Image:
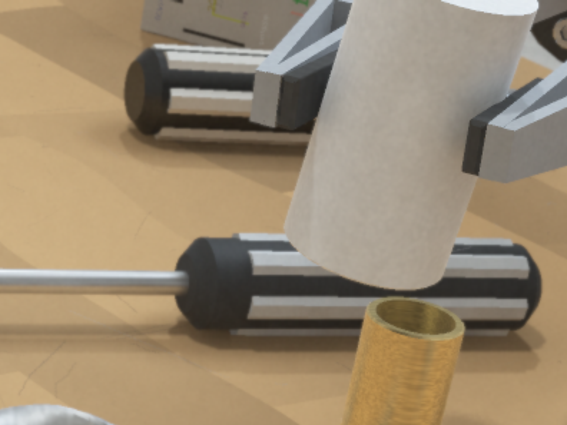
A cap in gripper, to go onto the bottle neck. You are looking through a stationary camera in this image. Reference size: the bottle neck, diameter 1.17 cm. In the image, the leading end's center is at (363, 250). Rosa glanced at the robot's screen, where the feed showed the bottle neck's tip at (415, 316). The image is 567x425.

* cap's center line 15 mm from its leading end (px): (405, 123)
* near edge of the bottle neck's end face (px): (412, 335)
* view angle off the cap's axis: 68°
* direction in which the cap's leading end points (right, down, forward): [-0.26, 0.82, 0.51]
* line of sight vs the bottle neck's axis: 68°
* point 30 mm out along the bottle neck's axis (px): (474, 67)
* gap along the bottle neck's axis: 11.4 mm
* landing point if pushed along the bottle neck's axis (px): (342, 345)
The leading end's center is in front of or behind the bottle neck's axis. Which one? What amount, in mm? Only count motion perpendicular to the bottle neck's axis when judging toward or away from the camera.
13.1 mm in front
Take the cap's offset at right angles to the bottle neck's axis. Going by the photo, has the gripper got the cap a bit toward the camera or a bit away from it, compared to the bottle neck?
A bit toward the camera, 13.1 mm.
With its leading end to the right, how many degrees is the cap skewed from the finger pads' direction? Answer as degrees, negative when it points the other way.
-10
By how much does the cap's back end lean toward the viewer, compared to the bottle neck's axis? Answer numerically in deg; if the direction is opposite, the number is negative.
1
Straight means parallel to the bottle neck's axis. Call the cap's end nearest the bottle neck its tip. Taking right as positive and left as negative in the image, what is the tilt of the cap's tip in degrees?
-6°
